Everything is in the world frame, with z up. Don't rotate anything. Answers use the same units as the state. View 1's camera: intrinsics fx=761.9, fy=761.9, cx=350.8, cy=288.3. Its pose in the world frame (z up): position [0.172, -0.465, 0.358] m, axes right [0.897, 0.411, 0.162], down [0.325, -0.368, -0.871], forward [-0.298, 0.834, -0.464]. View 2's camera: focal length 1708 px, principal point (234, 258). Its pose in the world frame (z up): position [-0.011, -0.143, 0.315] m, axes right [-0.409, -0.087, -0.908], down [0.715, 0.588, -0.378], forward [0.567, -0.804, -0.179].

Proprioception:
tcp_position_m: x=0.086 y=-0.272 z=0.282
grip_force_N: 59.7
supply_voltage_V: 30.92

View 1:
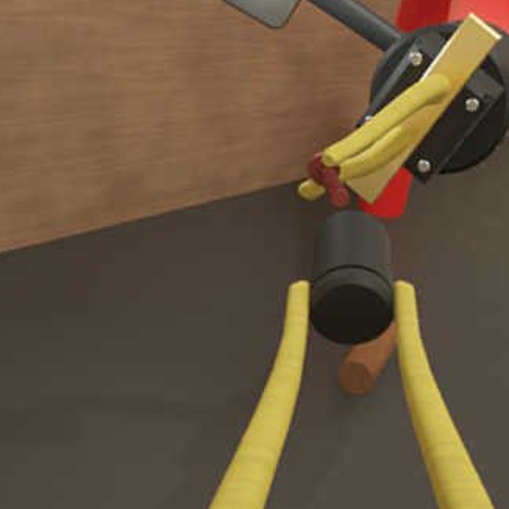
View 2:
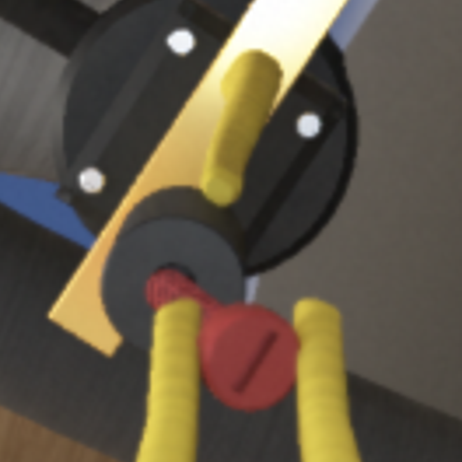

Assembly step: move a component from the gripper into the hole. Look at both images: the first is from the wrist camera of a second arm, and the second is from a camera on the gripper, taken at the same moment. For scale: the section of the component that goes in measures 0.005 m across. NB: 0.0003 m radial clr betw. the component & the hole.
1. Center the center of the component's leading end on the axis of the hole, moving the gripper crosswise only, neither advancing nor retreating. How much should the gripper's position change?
x=0.003 y=0.002 z=-0.001
